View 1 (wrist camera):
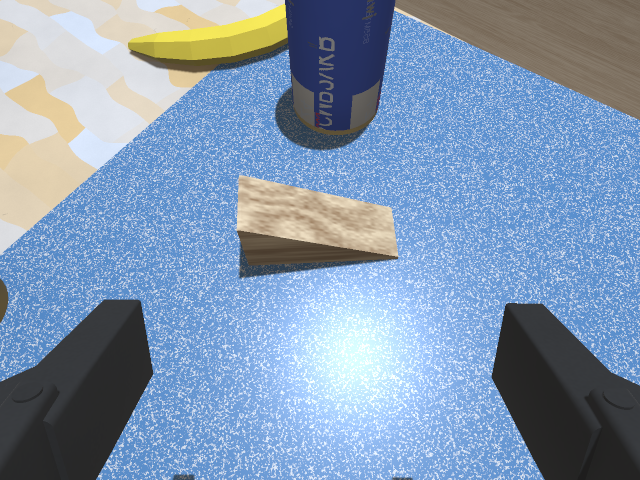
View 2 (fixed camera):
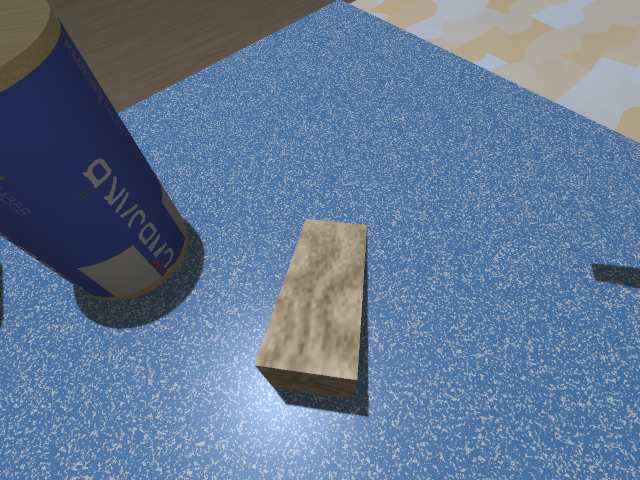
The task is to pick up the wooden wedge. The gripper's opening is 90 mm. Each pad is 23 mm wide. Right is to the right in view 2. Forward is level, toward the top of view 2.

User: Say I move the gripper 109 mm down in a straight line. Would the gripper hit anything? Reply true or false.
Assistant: false
